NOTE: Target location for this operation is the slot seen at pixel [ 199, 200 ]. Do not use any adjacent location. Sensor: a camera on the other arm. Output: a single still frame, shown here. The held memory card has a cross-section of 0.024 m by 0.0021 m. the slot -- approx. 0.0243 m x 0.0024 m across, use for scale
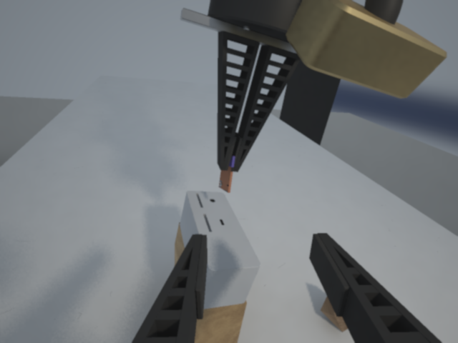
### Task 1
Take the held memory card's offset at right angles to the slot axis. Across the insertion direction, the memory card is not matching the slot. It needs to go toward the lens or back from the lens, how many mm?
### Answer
Back from the lens, 14.7 mm.
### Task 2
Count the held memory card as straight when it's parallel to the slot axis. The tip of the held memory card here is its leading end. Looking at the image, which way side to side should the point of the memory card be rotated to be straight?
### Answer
Left
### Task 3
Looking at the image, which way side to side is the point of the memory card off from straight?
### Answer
Right
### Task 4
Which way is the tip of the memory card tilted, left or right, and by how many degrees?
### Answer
Right, 7 degrees
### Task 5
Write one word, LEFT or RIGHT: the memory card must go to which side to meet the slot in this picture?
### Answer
LEFT
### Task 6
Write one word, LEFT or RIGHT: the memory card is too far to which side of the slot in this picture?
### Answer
RIGHT
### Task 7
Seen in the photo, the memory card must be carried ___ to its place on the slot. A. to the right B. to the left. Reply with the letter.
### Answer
B
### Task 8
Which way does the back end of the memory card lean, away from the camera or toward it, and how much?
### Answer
Away from the camera, 19 degrees.
